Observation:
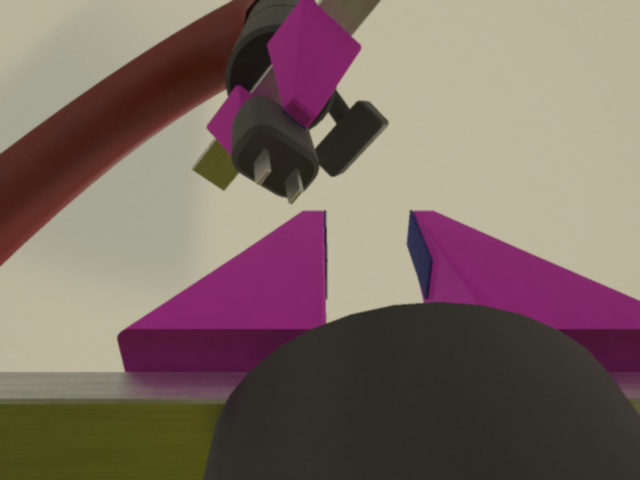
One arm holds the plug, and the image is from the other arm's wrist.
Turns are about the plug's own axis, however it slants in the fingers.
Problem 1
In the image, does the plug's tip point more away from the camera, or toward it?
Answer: Toward
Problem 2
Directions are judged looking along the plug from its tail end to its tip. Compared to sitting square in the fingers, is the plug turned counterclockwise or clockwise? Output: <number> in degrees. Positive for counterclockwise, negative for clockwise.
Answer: -2
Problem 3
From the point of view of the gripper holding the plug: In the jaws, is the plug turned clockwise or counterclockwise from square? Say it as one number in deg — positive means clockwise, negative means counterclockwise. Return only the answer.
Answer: 2
